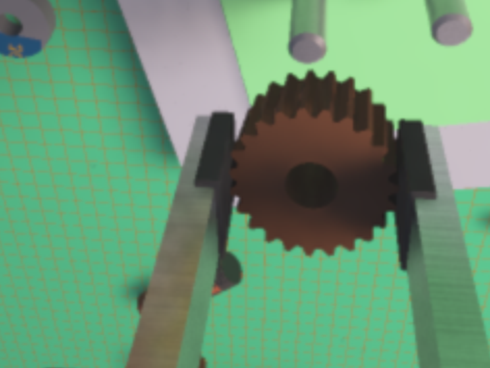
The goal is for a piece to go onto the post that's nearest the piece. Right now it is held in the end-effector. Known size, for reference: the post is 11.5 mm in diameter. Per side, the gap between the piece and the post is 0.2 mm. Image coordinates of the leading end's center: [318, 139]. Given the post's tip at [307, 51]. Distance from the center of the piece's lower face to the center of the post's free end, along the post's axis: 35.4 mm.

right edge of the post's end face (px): [321, 52]
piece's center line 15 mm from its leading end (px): [313, 171]
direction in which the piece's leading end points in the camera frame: [0.18, -0.35, 0.92]
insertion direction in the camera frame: [0.11, -0.56, 0.82]
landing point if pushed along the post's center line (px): [320, 55]
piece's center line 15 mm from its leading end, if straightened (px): [317, 183]
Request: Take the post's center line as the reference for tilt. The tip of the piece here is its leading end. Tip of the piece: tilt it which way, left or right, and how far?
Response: 4° to the left
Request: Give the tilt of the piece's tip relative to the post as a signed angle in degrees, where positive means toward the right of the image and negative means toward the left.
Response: +4°
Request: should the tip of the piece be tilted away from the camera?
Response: no
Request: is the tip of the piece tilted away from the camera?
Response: yes
